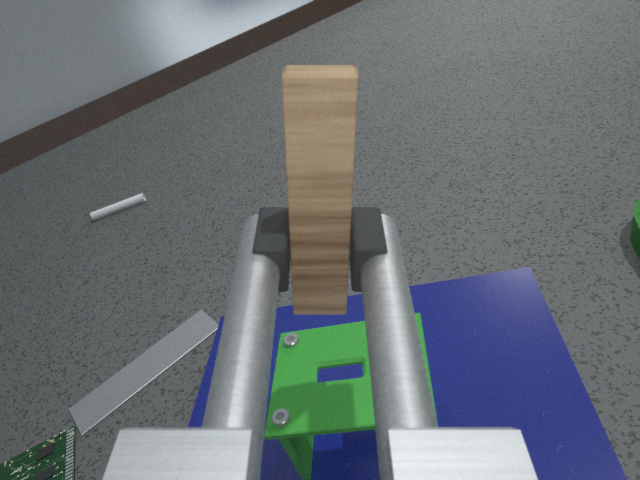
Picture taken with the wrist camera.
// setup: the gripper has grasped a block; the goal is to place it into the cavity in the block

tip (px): (320, 309)
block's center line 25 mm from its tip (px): (320, 245)
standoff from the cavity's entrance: 32.4 mm
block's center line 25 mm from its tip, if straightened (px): (295, 245)
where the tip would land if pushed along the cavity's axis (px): (345, 374)
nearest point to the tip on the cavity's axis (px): (313, 305)
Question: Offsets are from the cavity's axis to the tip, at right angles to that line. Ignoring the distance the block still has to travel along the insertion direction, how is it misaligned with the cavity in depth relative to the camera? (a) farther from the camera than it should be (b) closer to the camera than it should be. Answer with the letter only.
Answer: b
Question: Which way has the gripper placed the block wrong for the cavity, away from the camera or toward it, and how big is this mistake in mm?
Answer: Toward the camera, 2.7 mm.
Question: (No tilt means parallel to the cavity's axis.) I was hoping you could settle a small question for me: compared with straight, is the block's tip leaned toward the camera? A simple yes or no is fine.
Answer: No
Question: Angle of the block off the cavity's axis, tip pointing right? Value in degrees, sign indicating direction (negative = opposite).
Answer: -14
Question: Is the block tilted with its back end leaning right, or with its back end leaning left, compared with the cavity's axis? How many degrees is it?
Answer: 14° right
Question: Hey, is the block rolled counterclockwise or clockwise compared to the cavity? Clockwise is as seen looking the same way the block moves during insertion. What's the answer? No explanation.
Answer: counterclockwise
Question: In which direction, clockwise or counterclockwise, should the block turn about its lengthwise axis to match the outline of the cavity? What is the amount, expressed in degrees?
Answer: 3° clockwise
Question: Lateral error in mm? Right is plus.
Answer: 1.5 mm
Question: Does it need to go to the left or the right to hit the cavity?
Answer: left
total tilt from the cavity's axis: 16°
